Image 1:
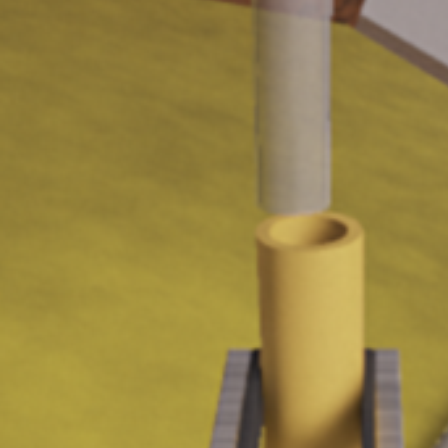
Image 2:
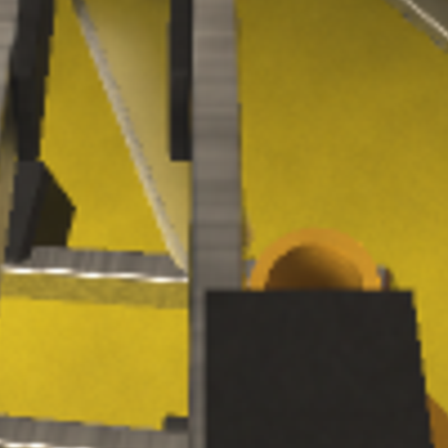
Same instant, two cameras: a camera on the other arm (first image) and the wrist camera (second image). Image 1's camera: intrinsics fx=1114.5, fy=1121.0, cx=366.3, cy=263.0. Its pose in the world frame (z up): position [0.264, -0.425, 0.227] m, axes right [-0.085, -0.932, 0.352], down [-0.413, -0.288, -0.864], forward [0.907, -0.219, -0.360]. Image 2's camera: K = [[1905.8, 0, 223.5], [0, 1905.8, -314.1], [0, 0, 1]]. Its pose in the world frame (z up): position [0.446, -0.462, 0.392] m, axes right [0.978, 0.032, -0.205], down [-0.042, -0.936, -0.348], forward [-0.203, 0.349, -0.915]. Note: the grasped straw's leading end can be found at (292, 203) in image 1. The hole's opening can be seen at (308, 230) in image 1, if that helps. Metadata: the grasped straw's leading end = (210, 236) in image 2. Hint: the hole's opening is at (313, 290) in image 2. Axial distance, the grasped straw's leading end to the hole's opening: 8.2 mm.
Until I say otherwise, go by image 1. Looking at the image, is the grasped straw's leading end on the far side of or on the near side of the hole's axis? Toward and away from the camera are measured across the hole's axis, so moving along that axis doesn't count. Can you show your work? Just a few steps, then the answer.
Image 1: tip at (292, 203), hole at (308, 230)
Image 2: tip at (210, 236), hole at (313, 290)
Let g be the gap along the axis, d the offset away from image 1's camera, and s the offset to the right in image 1
s ≈ -2.1 mm
In image 1 it looks 3.6 mm out along the axis: 0.93 g + 0.38 d = 3.6
In image 2 it looks -9.0 mm across the axis (right is positive): 0.92 d - 0.38 s = -9.0
Solving: g = 8.2 mm, d = -10.6 mm
Answer: near side
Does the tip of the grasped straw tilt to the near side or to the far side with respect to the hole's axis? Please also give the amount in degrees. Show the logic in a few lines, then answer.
Tip at (292, 203)
20 mm back along its center line: (291, 47)
If it were straight, that would be at (288, 48)
The difference has a component of 1.1 px to the far side
At about 1.88 px/mm, that's 1.1 / 1.88 = 0.6 mm
Its back end leans asin(0.6 / 20) = 2° that way, so its tip points to the near side
Answer: 2° to the near side
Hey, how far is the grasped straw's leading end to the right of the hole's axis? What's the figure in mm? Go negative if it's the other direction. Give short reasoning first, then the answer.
Tip at (292, 203), hole at (308, 230)
Gap along the axis ≈ 8.2 mm
Pushed straight in, it lands at (294, 261)
Its miss has a component of 15.4 px left
Scale that way ≈ 7.32 px/mm
Offset = 15.4 / 7.32 = 2.1 mm
Answer: -2.1
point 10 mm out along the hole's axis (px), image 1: (307, 162)
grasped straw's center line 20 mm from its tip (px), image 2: (181, 153)
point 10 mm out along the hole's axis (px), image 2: (300, 251)
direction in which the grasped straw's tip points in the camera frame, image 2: [0.14, 0.64, 0.75]
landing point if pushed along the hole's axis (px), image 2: (222, 268)
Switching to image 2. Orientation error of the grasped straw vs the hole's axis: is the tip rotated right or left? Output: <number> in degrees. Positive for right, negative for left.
-1
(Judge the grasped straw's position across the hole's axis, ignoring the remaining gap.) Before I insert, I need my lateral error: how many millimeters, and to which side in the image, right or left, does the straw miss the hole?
8.7 mm, left
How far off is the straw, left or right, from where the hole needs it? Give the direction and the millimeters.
8.7 mm left
